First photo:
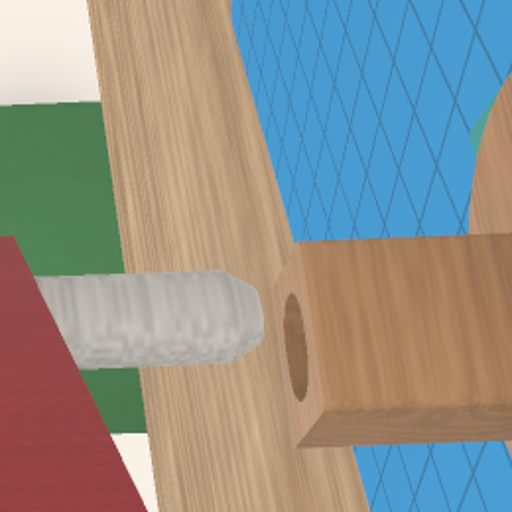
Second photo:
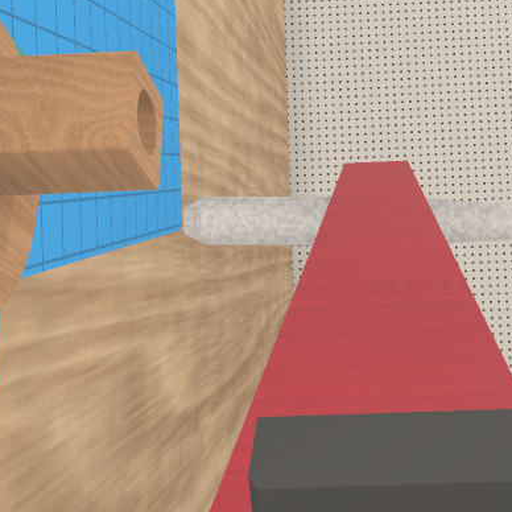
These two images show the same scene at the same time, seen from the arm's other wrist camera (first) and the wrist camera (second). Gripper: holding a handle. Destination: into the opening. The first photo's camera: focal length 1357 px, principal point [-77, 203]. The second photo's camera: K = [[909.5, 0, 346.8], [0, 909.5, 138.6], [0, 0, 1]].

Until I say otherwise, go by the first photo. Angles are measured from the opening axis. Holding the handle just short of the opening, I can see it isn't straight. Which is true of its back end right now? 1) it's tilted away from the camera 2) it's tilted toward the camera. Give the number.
2

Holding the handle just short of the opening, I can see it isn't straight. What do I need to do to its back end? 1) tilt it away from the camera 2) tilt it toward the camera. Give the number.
1

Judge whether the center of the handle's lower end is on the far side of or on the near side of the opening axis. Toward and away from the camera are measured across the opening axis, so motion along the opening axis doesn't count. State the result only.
near side

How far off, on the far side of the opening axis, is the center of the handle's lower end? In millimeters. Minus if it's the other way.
-22.8

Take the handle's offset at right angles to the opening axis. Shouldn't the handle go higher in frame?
No

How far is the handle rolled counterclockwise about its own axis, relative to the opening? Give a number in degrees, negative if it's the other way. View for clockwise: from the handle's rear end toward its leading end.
13

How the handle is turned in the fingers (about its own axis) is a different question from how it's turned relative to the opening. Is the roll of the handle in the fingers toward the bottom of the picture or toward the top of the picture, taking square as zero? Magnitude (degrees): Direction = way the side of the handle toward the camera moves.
31° down
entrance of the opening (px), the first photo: [295, 346]
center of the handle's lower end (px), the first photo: [256, 315]
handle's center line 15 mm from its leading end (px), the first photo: [142, 319]
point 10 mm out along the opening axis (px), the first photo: [227, 349]
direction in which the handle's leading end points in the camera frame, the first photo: [1.00, -0.04, 0.02]
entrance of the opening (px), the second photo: [147, 122]
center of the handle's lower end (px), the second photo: [187, 220]
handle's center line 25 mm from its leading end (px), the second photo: [314, 221]
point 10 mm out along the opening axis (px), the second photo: [194, 120]
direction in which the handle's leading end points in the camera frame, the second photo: [-1.00, 0.00, 0.07]
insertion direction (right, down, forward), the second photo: [-1.00, 0.04, 0.03]
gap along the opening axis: 10.2 mm
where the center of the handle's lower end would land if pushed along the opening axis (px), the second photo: [136, 222]
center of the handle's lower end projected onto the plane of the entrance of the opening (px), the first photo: [335, 312]

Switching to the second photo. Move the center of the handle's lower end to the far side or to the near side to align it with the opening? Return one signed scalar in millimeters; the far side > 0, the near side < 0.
11.3

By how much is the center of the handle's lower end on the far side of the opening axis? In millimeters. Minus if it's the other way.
-11.3
